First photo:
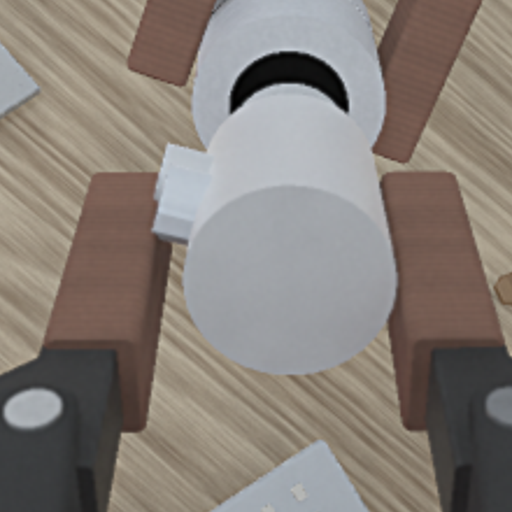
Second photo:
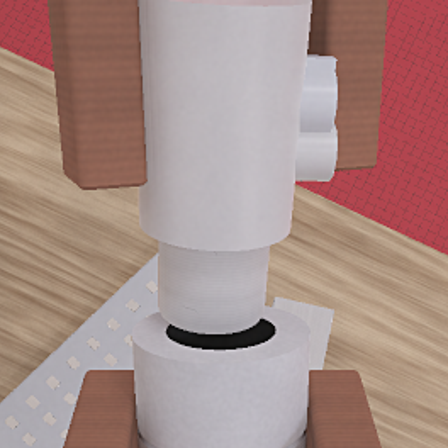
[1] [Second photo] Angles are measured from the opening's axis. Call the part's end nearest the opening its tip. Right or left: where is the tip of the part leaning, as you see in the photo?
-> left
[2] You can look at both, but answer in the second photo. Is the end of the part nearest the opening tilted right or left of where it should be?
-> left
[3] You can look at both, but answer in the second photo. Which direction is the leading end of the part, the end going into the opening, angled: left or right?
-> left
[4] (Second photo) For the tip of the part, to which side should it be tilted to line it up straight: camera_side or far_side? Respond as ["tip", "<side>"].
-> ["tip", "camera_side"]
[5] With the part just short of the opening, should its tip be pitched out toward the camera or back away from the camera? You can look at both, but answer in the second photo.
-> Out toward the camera
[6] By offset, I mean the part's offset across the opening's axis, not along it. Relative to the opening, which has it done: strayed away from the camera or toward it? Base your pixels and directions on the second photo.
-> away
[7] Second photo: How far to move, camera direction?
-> 4 mm toward the camera.
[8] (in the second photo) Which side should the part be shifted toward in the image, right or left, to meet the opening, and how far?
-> Right, 1 mm
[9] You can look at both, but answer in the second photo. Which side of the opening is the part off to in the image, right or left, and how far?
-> Left, 1 mm
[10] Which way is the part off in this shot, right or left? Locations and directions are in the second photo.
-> It's off to the left.
